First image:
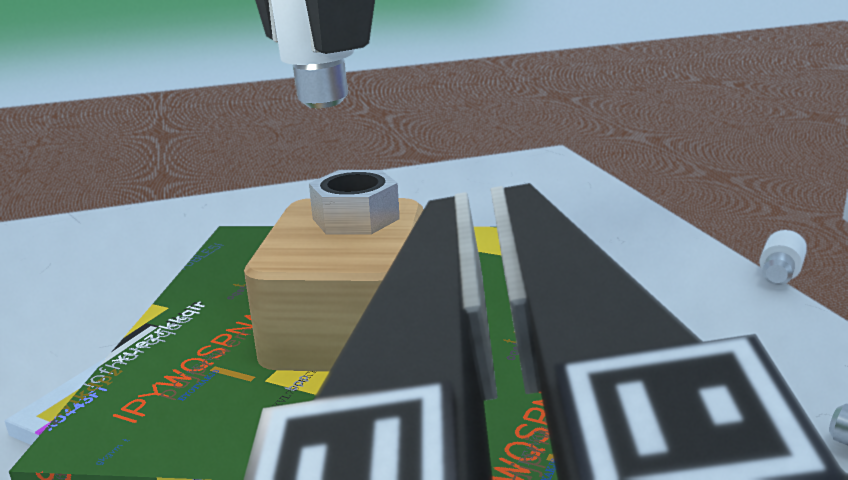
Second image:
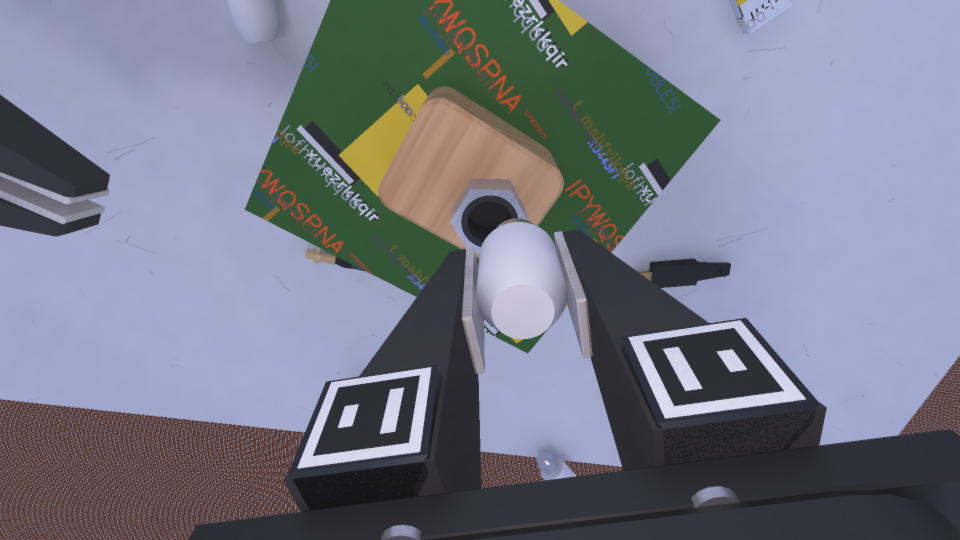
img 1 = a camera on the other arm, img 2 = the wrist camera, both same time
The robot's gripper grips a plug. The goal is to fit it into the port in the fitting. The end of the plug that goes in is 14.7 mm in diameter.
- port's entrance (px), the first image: (352, 182)
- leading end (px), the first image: (324, 102)
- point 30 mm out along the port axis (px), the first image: (344, 82)
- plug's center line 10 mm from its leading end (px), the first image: (319, 68)
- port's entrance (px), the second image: (489, 222)
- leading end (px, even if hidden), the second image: (516, 239)
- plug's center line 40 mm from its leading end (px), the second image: (522, 306)
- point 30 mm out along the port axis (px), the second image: (491, 262)
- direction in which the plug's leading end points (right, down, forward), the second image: [0.04, -0.42, 0.91]
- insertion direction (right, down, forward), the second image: [0.00, -0.47, 0.88]
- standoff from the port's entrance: 23.3 mm
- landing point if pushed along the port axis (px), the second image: (511, 210)
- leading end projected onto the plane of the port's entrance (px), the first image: (331, 178)
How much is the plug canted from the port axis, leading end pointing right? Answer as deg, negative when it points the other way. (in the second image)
2
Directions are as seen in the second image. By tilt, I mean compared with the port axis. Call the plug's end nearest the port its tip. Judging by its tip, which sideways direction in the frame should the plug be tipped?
Left
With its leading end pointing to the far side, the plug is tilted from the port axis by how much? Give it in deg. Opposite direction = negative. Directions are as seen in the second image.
3
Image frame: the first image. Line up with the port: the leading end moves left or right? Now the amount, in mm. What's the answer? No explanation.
right, 6.3 mm
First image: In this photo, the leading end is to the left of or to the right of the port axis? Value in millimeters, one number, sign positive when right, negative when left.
-6.3
